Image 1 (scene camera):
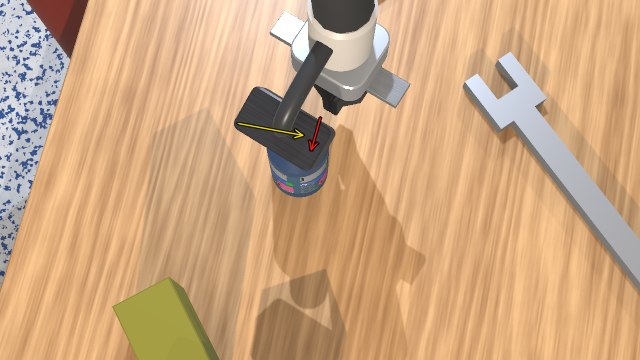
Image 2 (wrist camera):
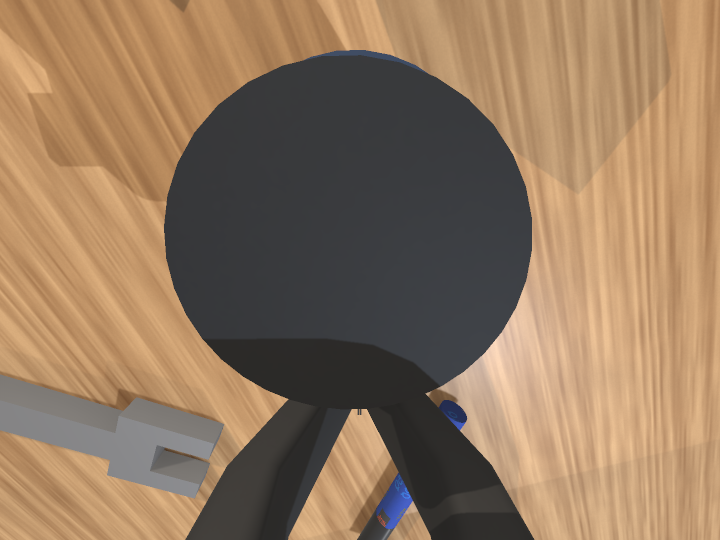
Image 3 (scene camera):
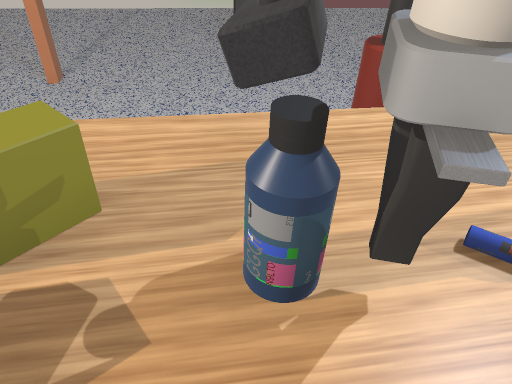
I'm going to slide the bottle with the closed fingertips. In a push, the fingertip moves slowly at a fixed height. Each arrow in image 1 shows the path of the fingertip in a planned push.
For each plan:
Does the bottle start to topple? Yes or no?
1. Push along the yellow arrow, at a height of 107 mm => Yes
